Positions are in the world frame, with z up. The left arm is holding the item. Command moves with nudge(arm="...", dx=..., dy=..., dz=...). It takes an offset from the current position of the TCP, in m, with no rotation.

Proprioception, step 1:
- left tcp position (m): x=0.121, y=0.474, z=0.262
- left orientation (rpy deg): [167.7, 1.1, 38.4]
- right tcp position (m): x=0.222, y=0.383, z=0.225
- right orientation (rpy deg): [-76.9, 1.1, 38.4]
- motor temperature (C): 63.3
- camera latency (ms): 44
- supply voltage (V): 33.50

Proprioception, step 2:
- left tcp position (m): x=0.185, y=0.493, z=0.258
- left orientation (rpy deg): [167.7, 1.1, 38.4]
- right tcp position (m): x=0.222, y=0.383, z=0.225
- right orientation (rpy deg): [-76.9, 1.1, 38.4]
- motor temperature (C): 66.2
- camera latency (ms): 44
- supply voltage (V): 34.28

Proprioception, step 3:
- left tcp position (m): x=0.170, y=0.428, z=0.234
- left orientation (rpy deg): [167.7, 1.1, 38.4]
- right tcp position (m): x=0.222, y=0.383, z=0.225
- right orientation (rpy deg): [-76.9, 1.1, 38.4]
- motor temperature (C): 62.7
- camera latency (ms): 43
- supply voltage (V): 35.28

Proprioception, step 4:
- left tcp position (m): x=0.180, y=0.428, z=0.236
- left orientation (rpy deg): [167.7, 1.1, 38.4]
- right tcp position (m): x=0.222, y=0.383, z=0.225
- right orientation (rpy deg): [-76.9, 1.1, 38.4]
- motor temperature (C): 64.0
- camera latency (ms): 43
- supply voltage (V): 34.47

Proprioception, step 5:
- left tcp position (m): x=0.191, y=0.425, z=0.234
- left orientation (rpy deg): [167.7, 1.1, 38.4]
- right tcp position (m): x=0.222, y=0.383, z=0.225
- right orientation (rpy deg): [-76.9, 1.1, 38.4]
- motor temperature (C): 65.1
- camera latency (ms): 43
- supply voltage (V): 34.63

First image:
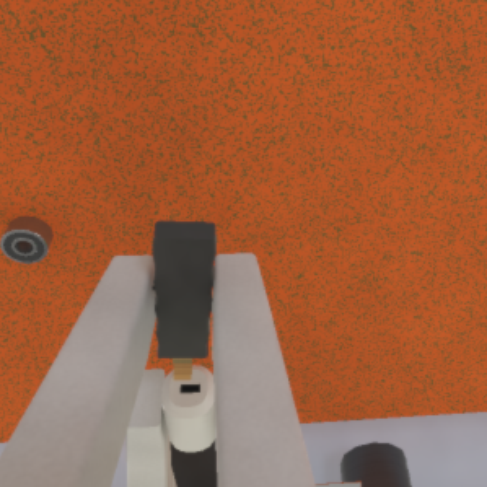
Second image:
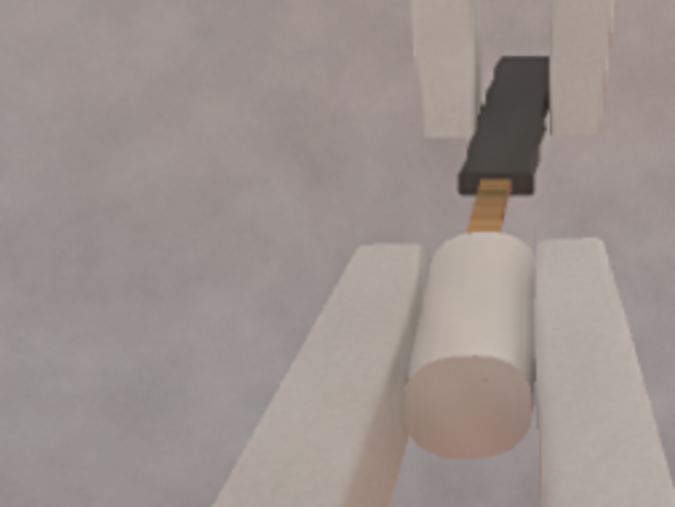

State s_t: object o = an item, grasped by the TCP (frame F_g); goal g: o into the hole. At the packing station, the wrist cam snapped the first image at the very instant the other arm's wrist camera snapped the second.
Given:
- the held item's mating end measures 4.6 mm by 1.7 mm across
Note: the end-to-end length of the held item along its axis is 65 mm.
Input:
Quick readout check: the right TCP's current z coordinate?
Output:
0.225
